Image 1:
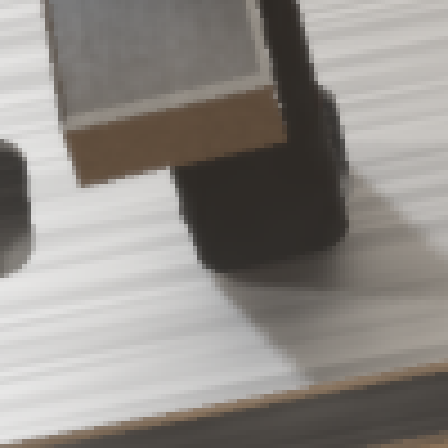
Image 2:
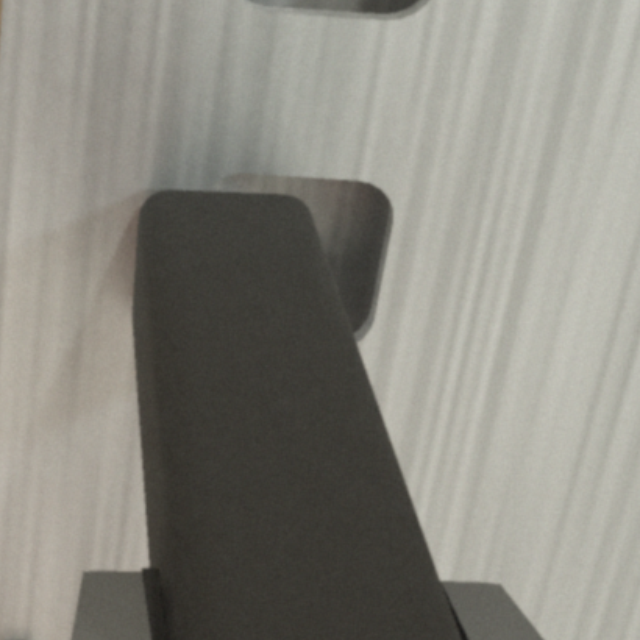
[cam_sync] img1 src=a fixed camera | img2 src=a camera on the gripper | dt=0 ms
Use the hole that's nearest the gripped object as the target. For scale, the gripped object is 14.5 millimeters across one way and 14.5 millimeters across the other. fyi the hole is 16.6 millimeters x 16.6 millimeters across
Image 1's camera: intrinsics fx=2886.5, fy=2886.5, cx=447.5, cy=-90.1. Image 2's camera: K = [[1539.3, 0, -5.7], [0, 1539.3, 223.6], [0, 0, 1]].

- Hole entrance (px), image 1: (260, 159)
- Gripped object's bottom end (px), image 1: (264, 197)
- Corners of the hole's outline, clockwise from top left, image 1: (166, 106), (332, 76), (357, 212), (184, 244)
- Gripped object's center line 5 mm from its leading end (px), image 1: (256, 167)
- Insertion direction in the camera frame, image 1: [0.08, 0.65, 0.76]
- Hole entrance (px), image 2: (288, 264)
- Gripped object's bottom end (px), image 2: (220, 270)
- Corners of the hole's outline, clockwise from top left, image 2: (203, 170), (400, 183), (368, 354), (181, 341)
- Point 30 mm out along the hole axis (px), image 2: (352, 462)
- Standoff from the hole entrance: 2.2 mm
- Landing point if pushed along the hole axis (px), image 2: (217, 259)
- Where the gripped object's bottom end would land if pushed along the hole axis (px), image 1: (267, 210)
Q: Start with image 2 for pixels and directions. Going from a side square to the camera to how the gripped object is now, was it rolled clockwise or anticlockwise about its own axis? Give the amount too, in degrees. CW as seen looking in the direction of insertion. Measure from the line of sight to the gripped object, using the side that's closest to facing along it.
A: 15° clockwise
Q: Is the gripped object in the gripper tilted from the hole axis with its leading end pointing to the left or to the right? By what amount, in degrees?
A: 1° right
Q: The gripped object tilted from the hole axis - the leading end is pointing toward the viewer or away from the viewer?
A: Away
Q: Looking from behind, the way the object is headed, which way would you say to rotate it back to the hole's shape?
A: Clockwise.
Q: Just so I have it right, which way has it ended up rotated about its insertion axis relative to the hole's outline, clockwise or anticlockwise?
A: Anticlockwise
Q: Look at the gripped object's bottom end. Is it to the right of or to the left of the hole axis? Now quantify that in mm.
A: 5.6 mm left
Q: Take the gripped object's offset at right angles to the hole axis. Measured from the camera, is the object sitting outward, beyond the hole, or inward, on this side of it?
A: Inward
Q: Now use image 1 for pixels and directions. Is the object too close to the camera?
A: Yes.
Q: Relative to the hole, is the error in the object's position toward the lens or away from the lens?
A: Toward the lens
